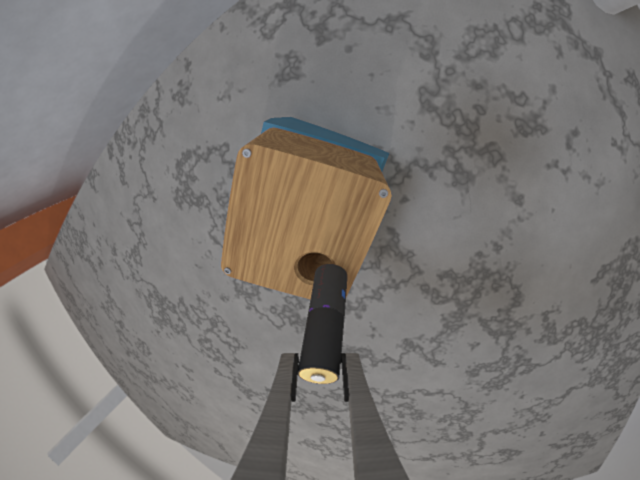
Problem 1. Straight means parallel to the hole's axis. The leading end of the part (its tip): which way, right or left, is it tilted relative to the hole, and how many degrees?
Right, 3°
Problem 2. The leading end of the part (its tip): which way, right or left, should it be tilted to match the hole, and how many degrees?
Left, 3°
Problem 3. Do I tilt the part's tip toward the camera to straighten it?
No.
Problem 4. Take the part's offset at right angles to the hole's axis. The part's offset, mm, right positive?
10.7 mm
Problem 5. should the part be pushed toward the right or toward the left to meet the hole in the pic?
toward the left
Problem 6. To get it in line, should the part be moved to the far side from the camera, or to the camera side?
To the camera side, 2.2 mm.
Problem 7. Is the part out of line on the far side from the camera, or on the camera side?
On the far side from the camera, 2.2 mm.
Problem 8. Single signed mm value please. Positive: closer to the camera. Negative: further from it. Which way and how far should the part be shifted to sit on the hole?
2.2
